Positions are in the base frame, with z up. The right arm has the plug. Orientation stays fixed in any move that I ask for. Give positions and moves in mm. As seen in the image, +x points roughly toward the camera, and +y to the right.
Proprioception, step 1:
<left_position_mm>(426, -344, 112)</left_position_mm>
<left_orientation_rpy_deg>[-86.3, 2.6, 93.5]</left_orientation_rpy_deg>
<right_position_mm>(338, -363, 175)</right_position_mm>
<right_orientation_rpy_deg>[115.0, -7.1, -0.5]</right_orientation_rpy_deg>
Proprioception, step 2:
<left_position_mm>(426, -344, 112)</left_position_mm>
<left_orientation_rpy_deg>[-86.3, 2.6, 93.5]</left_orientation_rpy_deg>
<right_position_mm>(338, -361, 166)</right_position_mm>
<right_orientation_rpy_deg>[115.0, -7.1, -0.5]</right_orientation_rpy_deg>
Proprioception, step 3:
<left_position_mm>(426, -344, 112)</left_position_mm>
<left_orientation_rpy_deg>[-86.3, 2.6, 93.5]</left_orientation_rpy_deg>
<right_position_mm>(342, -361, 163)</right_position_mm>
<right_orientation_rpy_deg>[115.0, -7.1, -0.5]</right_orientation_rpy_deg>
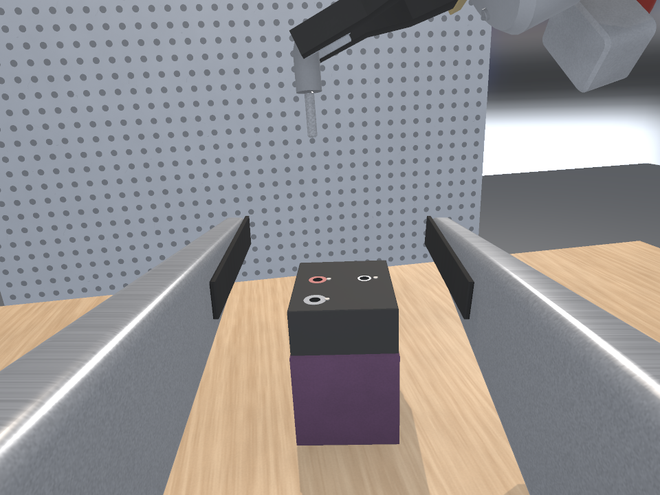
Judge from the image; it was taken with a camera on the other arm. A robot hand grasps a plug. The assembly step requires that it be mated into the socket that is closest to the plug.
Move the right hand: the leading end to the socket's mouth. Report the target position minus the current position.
(1, -1, -64)
